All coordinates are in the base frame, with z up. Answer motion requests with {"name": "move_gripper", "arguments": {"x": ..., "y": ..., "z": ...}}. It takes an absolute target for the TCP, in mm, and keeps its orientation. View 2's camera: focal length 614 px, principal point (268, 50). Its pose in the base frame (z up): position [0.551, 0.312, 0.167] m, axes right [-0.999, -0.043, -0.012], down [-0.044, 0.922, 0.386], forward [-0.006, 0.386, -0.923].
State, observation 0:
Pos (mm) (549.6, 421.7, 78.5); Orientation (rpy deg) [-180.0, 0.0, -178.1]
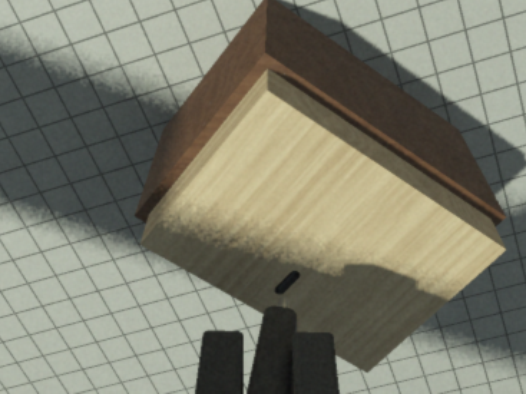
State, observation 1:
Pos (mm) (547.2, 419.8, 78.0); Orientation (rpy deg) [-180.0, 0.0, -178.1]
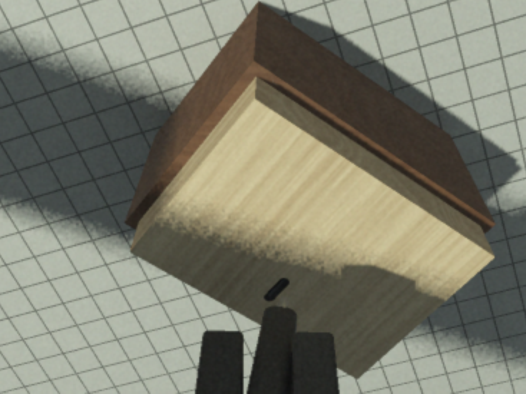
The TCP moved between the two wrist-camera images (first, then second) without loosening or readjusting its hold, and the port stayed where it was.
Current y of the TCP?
419.8 mm

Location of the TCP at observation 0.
(549.6, 421.7, 78.5)
